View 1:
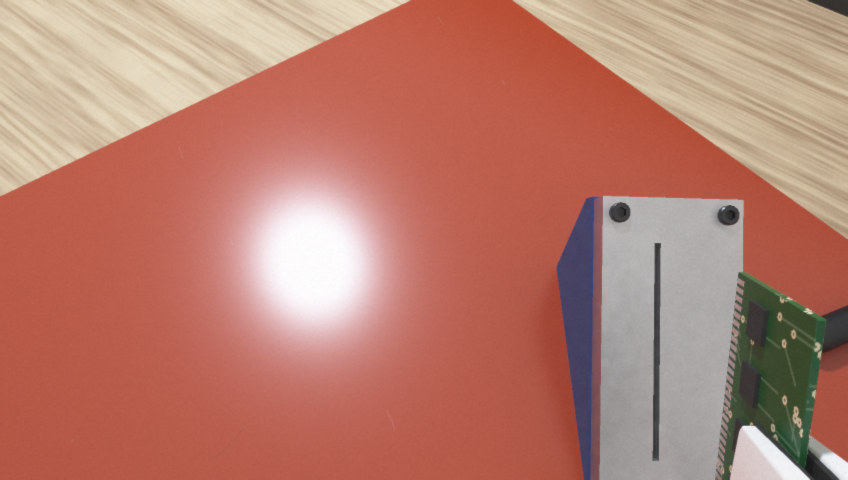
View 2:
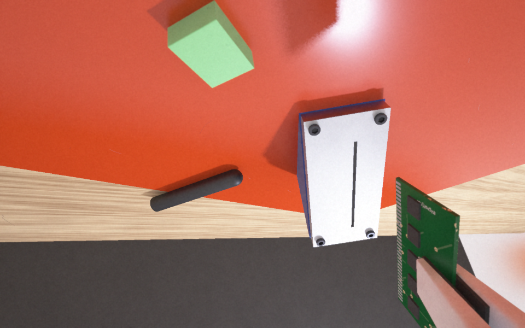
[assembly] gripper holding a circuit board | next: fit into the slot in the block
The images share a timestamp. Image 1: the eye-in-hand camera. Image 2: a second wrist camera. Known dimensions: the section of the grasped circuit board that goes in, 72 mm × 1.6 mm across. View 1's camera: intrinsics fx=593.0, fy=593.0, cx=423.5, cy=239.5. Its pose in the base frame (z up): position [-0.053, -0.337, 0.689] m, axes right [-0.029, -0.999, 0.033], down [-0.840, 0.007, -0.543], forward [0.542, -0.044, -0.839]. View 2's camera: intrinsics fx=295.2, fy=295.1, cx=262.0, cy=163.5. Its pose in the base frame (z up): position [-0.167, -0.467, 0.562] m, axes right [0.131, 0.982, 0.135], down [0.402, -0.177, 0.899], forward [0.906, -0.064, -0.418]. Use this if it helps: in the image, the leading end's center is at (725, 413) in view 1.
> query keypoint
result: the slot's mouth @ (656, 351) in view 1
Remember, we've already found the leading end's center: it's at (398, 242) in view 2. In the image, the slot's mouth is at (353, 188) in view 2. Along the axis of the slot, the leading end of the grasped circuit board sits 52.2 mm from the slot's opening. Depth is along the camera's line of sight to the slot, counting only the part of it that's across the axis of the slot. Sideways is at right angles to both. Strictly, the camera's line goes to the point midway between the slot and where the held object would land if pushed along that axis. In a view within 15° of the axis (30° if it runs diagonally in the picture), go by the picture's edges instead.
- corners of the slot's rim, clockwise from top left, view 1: (654, 245), (660, 246), (658, 457), (652, 457)
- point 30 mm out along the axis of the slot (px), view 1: (700, 366)
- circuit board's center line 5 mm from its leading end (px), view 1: (733, 423)
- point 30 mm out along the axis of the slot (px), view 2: (371, 222)
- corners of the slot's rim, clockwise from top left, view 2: (353, 143), (357, 142), (354, 225), (351, 226)
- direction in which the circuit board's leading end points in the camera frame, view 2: [-0.16, -0.33, 0.93]
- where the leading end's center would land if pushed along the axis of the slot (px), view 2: (361, 178)
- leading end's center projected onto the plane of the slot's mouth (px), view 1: (642, 374)
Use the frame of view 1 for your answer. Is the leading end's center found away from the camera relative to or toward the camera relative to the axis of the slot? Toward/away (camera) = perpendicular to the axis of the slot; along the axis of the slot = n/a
toward
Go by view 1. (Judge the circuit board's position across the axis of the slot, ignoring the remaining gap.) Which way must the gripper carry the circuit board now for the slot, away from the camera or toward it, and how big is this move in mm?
Away from the camera, 1.6 mm.
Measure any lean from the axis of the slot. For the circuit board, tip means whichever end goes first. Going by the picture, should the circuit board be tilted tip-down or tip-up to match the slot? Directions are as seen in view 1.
tip-down
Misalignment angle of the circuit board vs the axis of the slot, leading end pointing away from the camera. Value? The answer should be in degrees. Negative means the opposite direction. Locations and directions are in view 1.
3
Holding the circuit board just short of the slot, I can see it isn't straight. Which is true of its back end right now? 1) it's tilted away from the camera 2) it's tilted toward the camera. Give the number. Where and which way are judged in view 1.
2
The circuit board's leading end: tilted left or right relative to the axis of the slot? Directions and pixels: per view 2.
left
